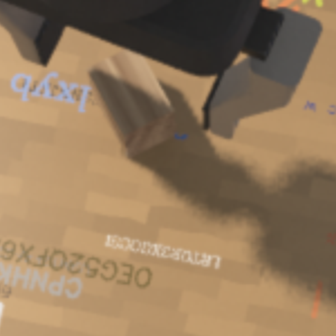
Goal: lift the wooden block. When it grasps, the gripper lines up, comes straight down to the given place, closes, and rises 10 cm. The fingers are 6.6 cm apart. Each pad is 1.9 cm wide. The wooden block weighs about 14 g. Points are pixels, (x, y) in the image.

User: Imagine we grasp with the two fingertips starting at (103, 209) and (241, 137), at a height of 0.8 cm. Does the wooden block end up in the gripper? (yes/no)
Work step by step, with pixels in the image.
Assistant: Way in: clear.
Between the pads: nothing. They close 0.8 cm to the side of it.
Answer: no
